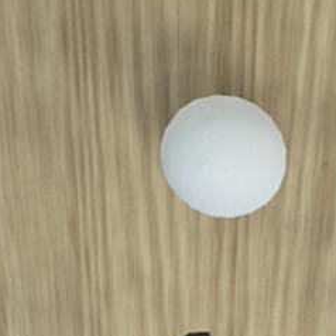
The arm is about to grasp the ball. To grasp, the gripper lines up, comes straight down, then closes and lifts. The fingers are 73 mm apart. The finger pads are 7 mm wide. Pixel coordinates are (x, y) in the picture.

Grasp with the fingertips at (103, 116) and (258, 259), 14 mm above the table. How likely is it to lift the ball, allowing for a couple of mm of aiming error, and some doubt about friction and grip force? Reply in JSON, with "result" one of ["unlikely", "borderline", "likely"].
{"result": "unlikely"}
